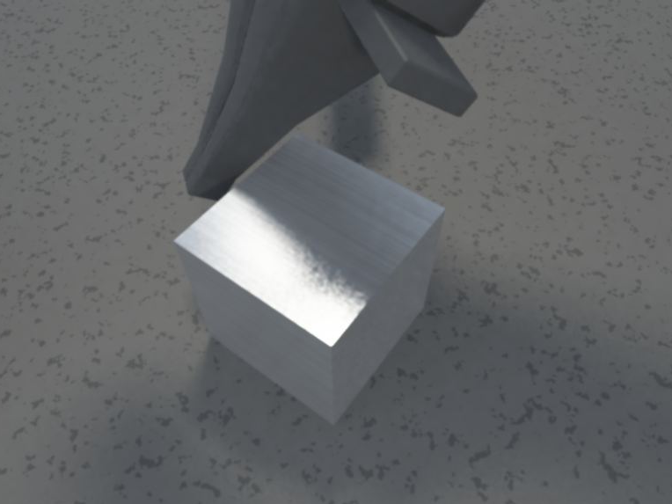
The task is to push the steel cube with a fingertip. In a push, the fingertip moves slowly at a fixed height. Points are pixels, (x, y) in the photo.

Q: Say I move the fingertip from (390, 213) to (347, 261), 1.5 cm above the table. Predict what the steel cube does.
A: It slides along with almost no turn.
